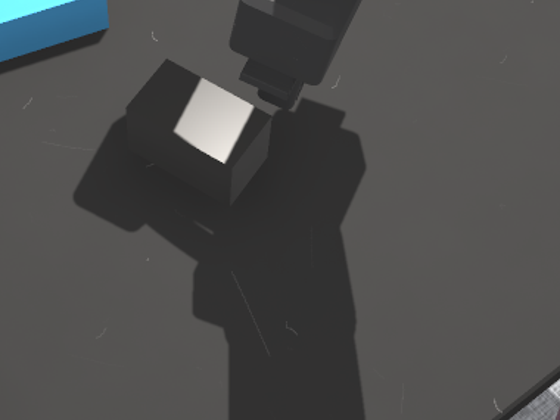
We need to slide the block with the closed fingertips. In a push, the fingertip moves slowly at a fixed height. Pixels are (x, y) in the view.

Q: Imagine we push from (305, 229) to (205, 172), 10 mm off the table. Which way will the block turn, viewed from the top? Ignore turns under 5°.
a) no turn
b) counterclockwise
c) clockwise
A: c
